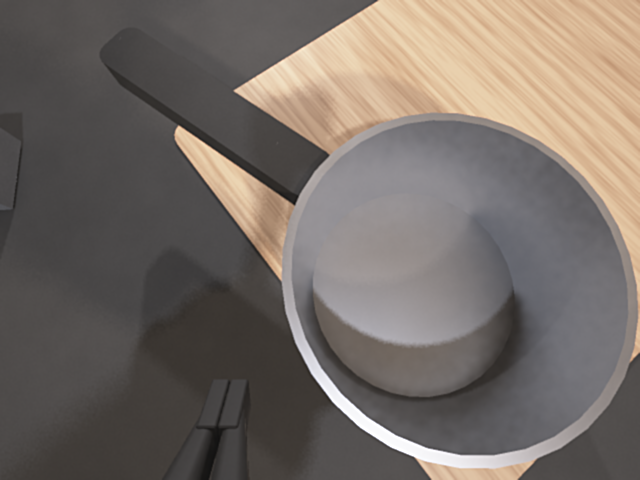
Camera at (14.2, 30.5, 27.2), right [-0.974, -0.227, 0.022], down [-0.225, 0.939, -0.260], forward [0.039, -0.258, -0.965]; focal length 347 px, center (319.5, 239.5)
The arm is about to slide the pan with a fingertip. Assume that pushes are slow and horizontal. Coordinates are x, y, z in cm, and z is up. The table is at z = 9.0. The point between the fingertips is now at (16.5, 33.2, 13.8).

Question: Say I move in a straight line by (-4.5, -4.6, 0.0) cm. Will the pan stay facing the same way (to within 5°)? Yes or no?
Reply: Yes

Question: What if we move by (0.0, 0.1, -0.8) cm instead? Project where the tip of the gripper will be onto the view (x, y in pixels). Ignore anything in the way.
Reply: (235, 393)

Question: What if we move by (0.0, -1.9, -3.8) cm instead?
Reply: (261, 339)

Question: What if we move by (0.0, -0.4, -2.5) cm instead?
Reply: (248, 374)

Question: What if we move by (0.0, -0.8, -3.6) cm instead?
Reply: (254, 361)

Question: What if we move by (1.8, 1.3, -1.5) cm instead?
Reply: (187, 410)

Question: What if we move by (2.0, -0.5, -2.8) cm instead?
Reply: (206, 359)

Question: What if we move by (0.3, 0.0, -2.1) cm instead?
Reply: (236, 383)
